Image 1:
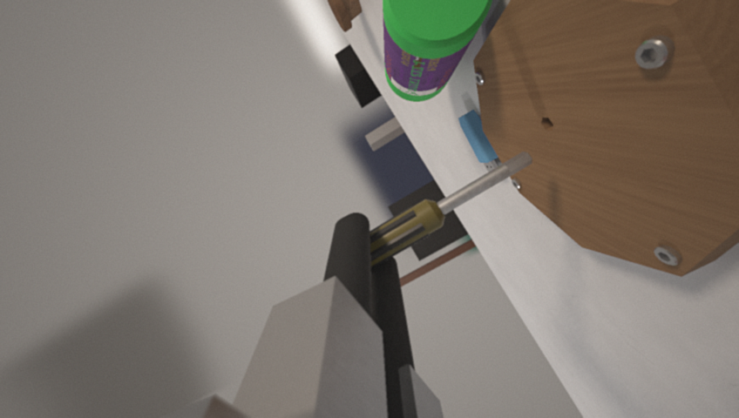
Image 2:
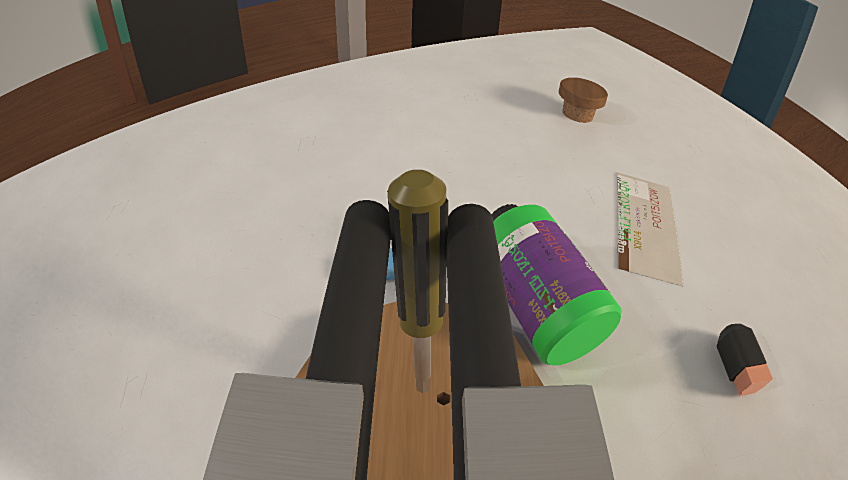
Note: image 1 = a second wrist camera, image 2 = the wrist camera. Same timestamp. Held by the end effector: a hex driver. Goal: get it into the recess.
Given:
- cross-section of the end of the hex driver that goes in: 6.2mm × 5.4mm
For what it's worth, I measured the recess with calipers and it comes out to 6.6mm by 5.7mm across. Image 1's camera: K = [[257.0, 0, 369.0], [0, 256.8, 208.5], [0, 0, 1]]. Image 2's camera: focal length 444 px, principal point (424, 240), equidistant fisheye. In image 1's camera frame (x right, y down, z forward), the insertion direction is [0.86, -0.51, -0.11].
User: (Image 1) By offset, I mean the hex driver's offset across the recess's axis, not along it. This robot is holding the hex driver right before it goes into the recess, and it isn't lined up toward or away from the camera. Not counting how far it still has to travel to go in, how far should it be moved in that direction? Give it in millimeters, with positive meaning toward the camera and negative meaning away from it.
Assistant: +4.4 mm
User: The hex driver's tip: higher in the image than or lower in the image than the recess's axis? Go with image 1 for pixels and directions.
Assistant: Lower
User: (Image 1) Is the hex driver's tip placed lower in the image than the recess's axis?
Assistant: Yes
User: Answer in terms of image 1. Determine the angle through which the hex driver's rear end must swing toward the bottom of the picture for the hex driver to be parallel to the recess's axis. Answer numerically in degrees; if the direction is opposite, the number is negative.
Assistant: -1
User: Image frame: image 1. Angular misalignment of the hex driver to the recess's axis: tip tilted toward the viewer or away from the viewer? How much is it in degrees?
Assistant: 4 deg toward
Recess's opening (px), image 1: (547, 124)
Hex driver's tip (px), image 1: (528, 156)
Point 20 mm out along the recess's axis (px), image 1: (501, 150)
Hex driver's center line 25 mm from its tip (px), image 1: (473, 189)
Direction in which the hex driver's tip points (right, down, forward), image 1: [0.83, -0.52, -0.18]
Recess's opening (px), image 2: (443, 398)
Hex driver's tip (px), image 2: (423, 387)
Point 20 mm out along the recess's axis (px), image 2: (447, 377)
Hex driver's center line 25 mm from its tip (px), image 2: (422, 353)
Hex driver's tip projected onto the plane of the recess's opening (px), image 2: (422, 397)
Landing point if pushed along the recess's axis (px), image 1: (551, 143)
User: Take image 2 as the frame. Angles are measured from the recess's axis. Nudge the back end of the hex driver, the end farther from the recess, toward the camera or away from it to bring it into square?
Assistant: Toward the camera
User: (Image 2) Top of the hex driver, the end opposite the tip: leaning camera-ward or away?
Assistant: Away
